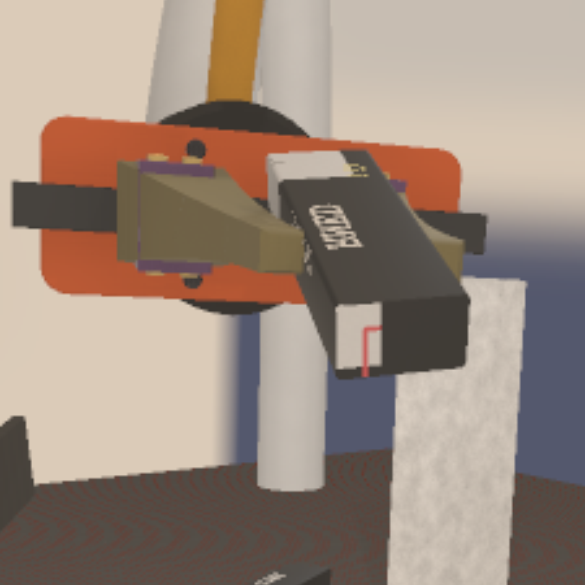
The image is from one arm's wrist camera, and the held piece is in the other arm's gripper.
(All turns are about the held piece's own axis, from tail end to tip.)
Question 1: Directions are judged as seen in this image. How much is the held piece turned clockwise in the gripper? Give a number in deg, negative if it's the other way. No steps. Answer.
-7.8
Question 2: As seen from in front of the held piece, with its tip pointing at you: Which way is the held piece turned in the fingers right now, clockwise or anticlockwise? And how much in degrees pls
anticlockwise, 7.8 degrees
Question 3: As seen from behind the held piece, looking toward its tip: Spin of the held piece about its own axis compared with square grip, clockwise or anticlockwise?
clockwise
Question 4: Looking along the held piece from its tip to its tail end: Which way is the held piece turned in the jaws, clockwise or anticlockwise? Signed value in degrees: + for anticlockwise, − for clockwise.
7.8
